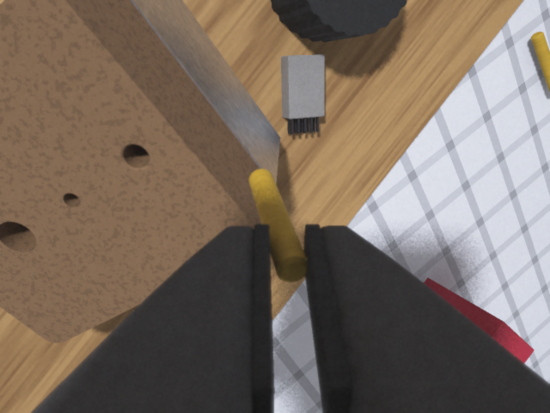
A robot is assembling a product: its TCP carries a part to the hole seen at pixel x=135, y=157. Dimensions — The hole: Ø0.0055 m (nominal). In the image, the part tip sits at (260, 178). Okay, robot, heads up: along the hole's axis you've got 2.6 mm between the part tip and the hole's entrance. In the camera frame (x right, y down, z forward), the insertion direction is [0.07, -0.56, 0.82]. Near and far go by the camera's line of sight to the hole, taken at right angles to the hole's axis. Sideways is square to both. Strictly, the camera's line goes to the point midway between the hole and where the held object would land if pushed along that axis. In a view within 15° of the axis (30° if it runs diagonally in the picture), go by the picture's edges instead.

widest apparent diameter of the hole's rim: 28 px
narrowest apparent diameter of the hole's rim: 22 px
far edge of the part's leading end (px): (257, 185)
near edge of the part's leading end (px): (263, 170)
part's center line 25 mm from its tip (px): (287, 254)
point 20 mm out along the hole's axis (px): (98, 213)
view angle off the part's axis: 29°
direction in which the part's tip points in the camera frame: [-0.17, -0.52, 0.84]
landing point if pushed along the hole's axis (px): (261, 171)
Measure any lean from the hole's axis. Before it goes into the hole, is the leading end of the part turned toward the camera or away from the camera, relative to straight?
away
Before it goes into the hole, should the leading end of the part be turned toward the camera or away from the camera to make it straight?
toward
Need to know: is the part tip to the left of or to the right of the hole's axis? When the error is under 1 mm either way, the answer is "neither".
right
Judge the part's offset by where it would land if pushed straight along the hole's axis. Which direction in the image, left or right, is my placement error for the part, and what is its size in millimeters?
Right, 24.7 mm
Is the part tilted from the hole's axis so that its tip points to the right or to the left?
left
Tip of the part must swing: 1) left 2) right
2
